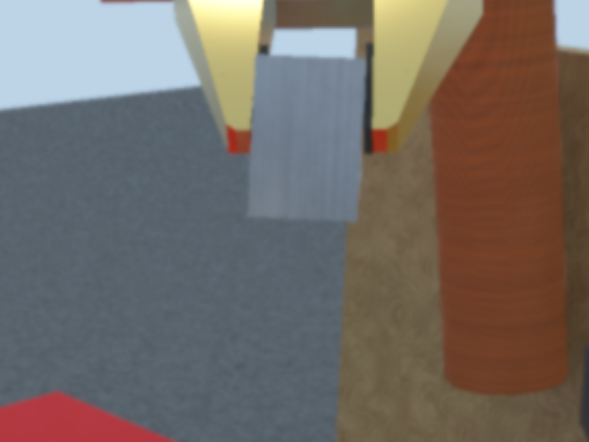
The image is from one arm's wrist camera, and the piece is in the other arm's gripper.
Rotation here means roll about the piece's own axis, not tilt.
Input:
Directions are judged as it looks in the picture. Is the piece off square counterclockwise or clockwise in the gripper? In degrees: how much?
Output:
Clockwise, 3°

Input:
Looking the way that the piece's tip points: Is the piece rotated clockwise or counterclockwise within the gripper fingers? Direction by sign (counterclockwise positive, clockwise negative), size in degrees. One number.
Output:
+3

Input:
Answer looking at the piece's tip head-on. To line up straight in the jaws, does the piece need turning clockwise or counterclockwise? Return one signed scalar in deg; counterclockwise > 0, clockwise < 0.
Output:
+3
